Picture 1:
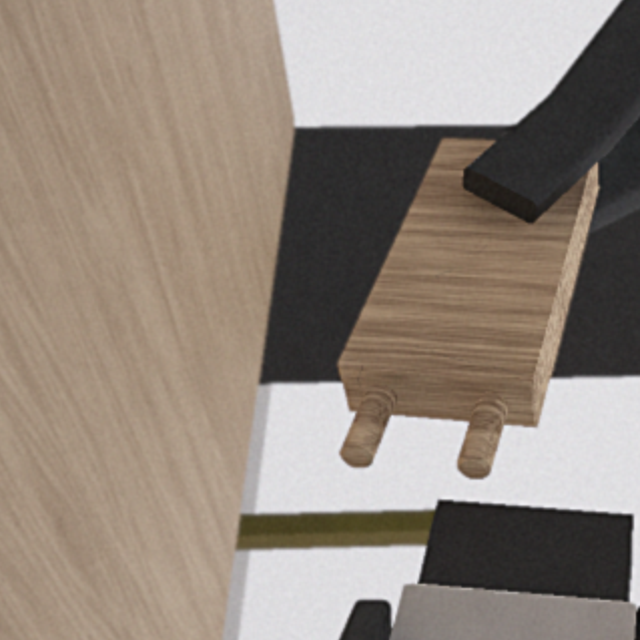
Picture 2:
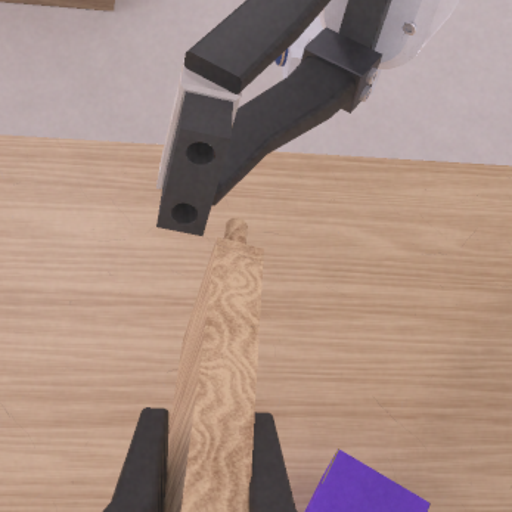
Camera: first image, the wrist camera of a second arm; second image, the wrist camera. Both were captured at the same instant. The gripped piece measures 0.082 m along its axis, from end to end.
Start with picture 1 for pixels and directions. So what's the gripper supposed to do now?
Swing the gripped piece's back end 4° left and 2° closer to the camera, pivoting on its leading end. Shift the gripped piece 2.00 cm right and 0.83 cm farther from the camera. Then push it straight in.
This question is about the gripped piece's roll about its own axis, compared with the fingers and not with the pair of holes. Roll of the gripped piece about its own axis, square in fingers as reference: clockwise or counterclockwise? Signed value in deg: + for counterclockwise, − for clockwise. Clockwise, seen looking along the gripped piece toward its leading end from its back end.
-13
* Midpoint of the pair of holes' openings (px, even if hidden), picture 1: (536,529)
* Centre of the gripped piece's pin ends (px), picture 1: (413,464)
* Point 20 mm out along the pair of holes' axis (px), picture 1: (551,430)
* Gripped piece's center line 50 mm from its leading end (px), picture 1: (486,259)
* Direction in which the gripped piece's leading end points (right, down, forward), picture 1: [-0.19, 0.61, -0.77]
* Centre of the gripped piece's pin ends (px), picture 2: (226,253)
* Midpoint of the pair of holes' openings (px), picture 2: (192,185)
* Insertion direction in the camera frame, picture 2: [0.05, -0.59, 0.81]
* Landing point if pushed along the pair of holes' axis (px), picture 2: (226,251)
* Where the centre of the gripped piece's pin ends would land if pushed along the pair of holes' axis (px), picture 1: (412,468)
